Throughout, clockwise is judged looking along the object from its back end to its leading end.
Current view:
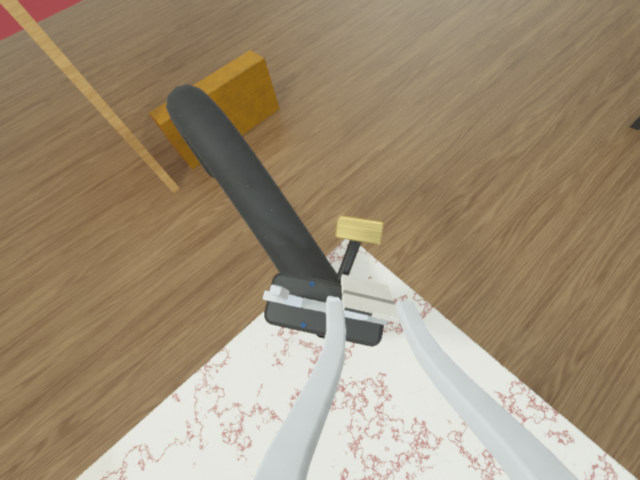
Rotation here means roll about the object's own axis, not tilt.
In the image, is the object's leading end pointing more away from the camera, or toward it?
Away

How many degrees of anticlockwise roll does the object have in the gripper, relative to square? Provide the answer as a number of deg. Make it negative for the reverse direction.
-13
